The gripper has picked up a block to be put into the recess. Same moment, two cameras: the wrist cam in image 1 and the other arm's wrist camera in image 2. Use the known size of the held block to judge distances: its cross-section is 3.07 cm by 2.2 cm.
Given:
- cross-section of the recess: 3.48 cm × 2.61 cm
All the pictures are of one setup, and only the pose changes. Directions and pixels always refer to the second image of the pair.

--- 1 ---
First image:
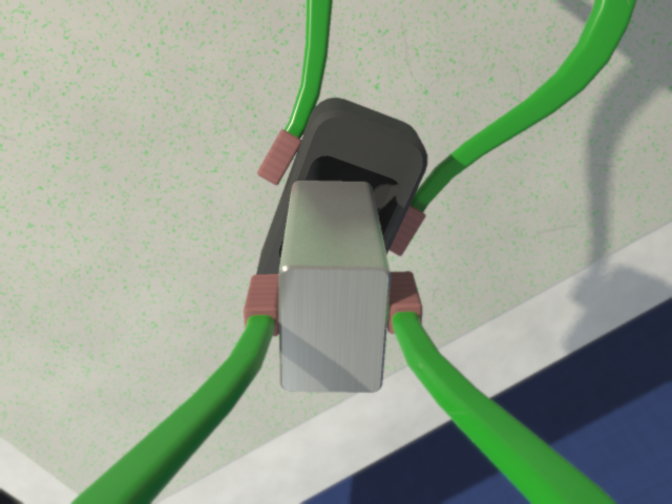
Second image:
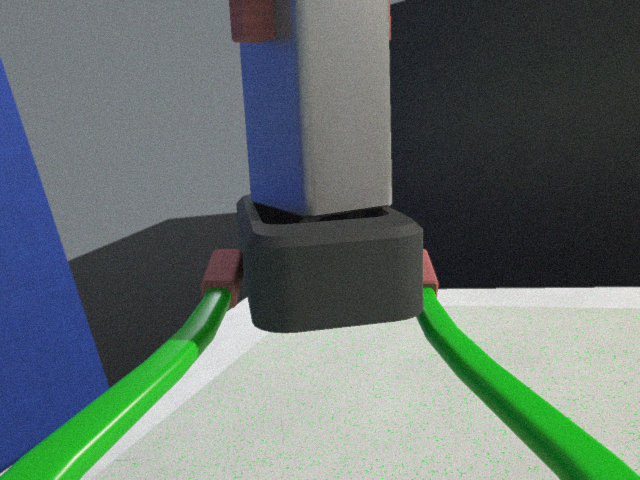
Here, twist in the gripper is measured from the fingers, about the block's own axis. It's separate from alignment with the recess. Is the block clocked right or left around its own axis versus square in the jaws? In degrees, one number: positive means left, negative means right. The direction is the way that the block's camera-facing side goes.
3
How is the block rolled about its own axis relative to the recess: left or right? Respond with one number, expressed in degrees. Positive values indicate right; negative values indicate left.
19
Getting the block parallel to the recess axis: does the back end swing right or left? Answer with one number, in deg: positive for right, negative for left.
0
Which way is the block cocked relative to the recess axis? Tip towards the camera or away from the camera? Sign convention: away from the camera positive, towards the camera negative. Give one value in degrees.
0
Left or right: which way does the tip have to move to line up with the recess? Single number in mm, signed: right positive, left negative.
-1

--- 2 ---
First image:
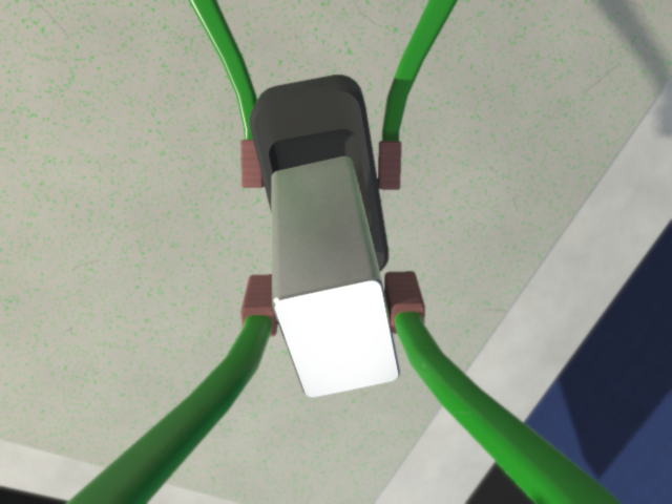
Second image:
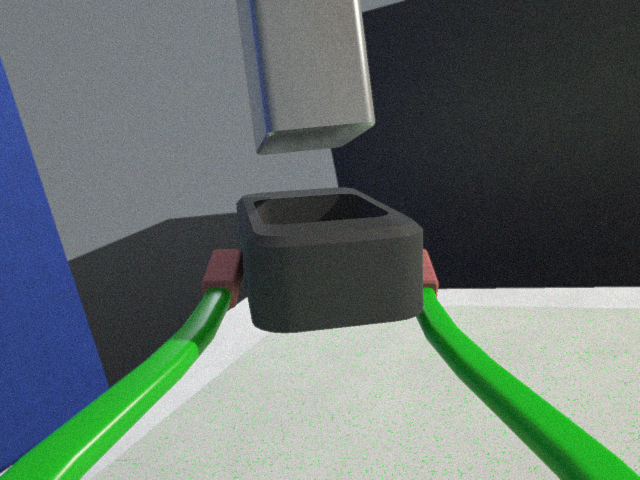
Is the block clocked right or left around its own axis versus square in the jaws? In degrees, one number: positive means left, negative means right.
-11
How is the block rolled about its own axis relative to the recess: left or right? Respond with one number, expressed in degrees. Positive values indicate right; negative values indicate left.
1
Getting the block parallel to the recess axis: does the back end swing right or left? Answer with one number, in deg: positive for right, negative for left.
5
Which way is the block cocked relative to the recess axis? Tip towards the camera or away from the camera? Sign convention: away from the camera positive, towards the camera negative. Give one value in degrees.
-11
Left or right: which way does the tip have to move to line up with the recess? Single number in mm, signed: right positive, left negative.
0
